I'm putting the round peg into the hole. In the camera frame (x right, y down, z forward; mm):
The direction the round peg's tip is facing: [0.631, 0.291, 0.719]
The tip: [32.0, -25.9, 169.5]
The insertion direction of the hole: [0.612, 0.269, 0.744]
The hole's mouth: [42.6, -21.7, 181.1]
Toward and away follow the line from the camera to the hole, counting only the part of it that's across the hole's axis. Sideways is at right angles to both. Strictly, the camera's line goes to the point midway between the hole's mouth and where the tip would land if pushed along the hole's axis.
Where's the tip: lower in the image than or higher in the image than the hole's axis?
lower

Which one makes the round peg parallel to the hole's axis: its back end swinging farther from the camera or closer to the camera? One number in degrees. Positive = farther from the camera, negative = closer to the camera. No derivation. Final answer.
-2

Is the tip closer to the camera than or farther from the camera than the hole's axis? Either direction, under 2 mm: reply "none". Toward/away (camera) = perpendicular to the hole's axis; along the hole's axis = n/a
none
